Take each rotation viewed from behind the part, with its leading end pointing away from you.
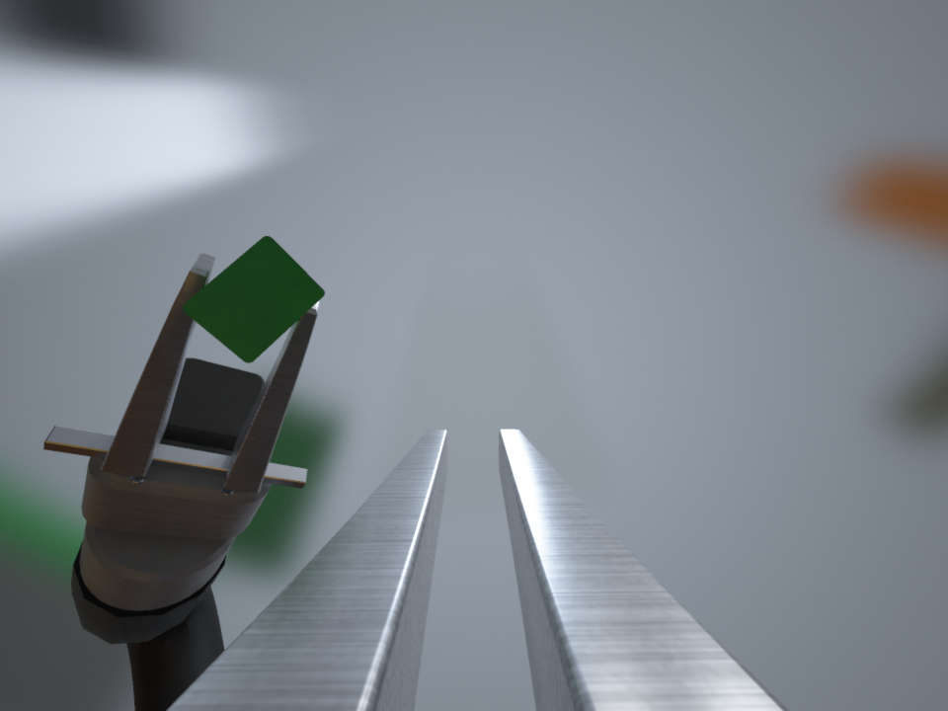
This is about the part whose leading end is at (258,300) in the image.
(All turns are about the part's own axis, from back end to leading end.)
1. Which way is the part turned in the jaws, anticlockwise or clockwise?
anticlockwise
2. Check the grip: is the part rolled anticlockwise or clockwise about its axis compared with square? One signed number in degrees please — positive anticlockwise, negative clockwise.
26
